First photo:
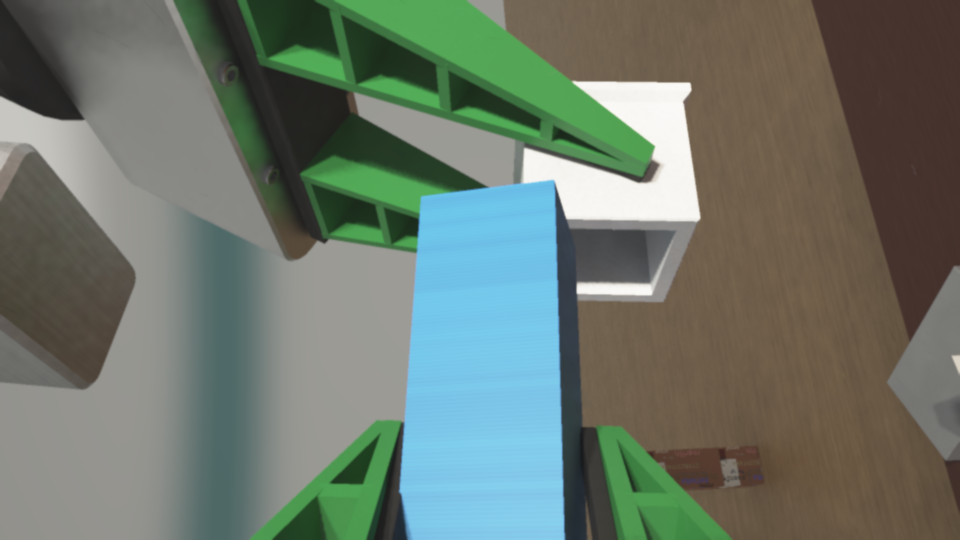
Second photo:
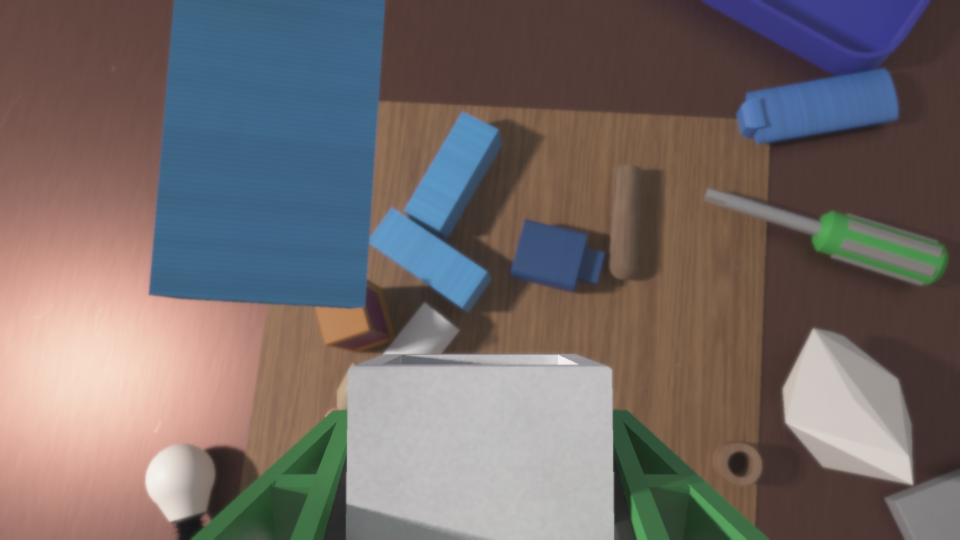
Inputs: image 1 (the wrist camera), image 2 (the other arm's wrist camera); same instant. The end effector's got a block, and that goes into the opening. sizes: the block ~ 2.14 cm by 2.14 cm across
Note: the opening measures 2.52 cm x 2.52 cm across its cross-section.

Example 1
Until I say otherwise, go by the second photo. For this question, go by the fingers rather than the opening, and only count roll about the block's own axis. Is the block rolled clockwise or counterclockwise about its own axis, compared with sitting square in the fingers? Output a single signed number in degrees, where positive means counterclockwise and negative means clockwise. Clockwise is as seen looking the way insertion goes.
14

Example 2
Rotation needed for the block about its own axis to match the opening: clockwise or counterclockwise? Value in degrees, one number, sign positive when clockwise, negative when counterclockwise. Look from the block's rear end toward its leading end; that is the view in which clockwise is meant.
14

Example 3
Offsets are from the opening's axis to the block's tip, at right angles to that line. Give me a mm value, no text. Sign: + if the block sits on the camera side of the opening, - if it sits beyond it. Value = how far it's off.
16.6

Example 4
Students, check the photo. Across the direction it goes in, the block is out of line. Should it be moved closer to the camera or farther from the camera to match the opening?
Farther

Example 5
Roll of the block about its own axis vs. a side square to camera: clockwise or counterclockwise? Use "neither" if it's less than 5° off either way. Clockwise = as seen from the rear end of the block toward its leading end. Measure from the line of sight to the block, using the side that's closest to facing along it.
neither

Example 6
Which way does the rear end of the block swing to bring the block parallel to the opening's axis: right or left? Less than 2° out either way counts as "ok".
Left

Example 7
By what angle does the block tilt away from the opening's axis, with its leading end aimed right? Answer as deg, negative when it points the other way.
-3
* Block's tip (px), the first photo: (502, 222)
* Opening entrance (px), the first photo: (600, 263)
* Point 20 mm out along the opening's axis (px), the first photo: (606, 354)
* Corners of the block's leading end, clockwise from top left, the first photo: (421, 196), (554, 179), (575, 246), (459, 258)
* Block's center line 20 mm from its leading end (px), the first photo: (501, 333)
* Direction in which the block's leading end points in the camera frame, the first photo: [0.02, -0.89, 0.46]
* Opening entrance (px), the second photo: (479, 359)
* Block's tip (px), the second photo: (264, 303)
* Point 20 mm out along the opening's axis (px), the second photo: (479, 221)
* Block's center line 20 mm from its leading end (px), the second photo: (277, 135)
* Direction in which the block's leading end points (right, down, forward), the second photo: [-0.05, 1.00, -0.07]
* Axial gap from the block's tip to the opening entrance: 7.6 mm
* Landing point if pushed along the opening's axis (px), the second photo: (263, 368)
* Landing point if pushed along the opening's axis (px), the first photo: (503, 186)
